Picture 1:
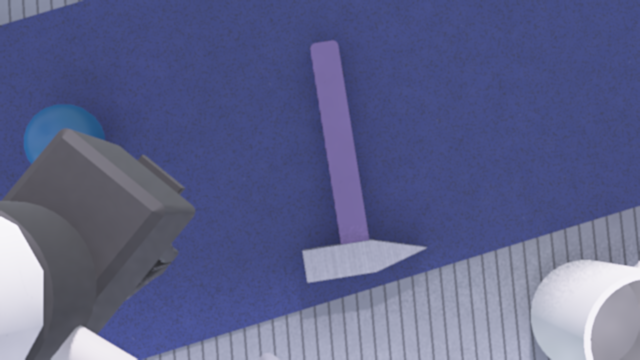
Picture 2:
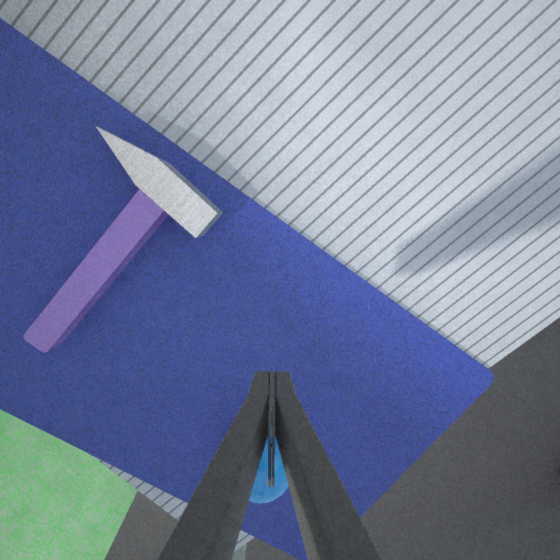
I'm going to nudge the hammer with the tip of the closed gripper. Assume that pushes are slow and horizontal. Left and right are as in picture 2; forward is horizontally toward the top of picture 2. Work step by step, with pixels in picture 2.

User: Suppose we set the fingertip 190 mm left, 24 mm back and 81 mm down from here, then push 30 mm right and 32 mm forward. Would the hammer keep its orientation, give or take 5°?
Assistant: Center of mass: (162, 198)
Path: (34, 357) to (65, 319)
Looking along the push, its line passes 1 mm right of the center of mass.
That leaves almost no lever to turn it.
Answer: Yes
